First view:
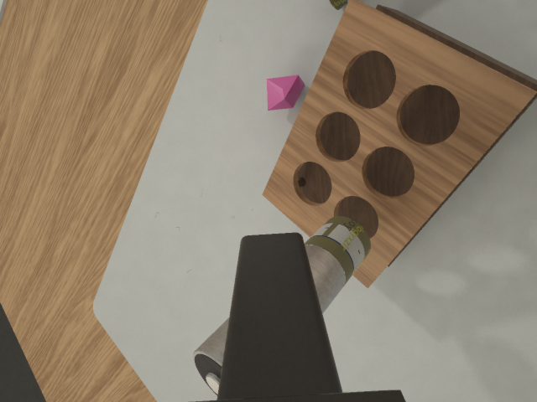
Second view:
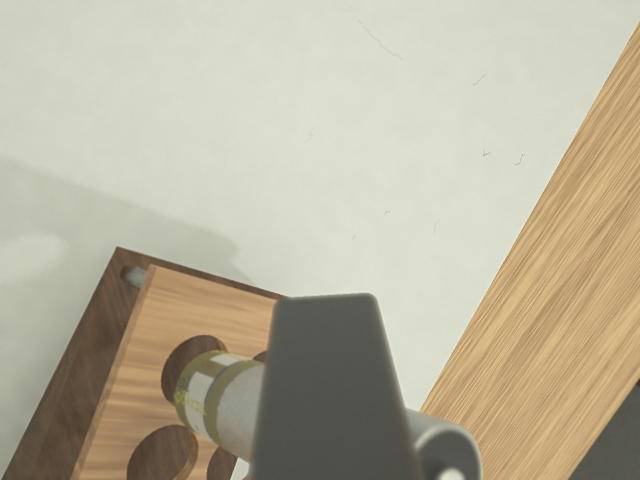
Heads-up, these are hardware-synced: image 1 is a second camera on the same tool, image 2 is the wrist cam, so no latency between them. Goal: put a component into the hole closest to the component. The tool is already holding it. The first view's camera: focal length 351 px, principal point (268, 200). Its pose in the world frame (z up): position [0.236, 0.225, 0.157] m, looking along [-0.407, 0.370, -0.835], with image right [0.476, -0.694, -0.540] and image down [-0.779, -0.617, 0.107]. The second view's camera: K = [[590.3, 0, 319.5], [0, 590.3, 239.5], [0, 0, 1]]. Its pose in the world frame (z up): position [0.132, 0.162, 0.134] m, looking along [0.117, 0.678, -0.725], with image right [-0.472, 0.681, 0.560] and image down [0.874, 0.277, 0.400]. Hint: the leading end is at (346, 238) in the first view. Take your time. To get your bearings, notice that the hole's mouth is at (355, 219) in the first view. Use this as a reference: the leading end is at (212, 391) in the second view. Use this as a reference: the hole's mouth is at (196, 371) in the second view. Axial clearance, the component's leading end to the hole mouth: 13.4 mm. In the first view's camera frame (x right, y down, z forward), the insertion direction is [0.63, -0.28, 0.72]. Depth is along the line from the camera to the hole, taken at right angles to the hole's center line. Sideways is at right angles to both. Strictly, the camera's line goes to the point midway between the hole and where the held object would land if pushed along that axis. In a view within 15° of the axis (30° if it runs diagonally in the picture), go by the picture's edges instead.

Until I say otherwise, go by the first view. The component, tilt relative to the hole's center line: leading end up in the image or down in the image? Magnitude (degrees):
8.0° up
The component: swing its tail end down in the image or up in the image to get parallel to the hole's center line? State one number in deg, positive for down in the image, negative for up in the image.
-8.0
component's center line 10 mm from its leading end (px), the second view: (235, 401)
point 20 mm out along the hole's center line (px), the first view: (329, 237)
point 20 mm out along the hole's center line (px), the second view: (242, 404)
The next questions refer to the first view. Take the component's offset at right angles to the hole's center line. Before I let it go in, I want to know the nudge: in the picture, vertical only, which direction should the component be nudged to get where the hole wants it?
Up
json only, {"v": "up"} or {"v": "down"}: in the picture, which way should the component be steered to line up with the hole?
{"v": "up"}
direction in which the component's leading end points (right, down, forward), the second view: [-0.63, -0.01, 0.78]
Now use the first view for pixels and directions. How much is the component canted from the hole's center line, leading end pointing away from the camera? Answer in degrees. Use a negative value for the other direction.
-7.6
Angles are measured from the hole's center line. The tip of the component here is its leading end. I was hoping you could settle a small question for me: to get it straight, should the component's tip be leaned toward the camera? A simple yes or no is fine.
No
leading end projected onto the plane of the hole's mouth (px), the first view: (363, 225)
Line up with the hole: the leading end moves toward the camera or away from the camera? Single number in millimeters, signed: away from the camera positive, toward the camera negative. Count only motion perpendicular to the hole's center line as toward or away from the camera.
1.1
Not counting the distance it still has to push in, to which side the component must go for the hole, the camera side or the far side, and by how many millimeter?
To the far side, 1.1 mm.
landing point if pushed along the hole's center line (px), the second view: (183, 369)
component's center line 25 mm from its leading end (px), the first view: (309, 280)
